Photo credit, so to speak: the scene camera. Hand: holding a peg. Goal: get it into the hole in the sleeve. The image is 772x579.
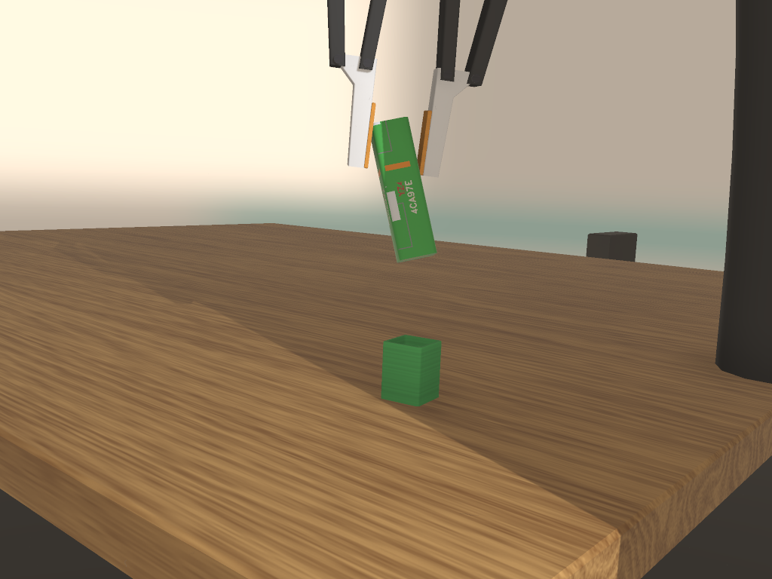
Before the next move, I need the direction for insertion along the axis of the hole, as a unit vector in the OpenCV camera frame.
[-0.04, 0.99, 0.15]
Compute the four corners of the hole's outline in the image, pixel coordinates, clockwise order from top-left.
(386, 341), (405, 335), (438, 340), (419, 347)
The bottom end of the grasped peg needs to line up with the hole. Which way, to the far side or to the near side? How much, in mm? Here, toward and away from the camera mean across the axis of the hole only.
Can't tell exactly from this view: somewhere between 2.0 mm to the near side and 10.0 mm to the far side. I'd look again from closer, or from another side.
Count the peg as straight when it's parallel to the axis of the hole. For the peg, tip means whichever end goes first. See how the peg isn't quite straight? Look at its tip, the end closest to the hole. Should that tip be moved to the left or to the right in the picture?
Left
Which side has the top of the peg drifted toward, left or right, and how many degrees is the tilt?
Left, 15°
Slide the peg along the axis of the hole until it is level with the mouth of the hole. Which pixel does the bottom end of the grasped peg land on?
(412, 341)
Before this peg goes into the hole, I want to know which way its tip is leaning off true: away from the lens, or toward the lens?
Toward the lens
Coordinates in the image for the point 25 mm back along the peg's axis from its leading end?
(407, 213)
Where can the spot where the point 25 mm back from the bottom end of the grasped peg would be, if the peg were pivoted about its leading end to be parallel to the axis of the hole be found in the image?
(418, 211)
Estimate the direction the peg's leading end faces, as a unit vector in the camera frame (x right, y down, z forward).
[0.21, 0.98, -0.03]
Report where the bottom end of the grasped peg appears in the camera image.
(416, 257)
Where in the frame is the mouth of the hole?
(412, 341)
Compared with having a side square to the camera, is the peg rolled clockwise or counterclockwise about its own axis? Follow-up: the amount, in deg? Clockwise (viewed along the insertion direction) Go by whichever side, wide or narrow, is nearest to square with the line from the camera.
7 degrees counterclockwise
